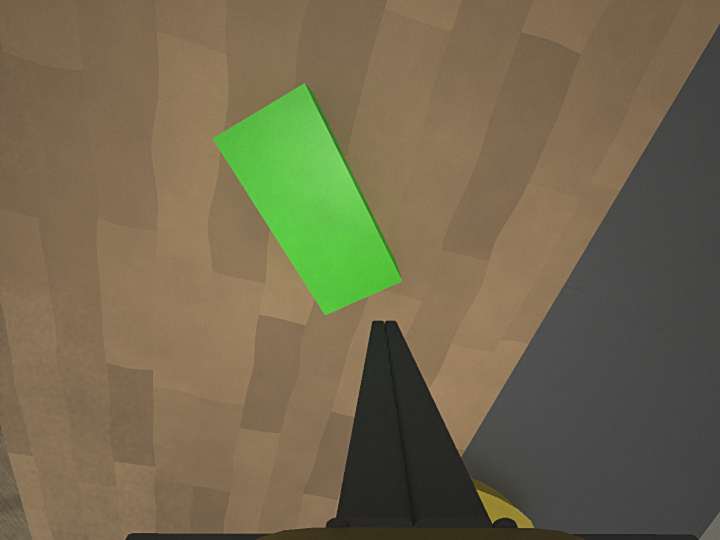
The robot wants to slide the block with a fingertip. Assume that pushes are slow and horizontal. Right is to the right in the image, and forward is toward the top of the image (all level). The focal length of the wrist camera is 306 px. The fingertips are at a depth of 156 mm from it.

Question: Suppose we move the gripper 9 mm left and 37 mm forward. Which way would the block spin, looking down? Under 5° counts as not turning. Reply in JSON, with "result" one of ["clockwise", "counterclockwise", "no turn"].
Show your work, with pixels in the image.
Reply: The push goes from (383, 328) to (366, 261).
In the image, it goes mostly up.
The center of mass is at (319, 210).
The push's line passes right of the center of mass.
Pushing up, right of the center of mass, turns it counterclockwise.
Answer: {"result": "counterclockwise"}
